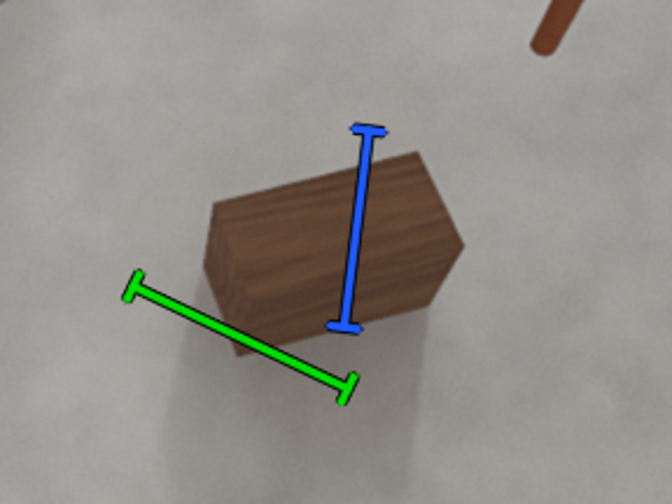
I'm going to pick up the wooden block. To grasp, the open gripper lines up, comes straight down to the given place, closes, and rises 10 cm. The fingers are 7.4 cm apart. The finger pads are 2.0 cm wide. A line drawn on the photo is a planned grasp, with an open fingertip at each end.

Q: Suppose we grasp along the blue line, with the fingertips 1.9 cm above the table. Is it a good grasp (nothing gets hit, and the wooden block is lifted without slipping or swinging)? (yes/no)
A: yes
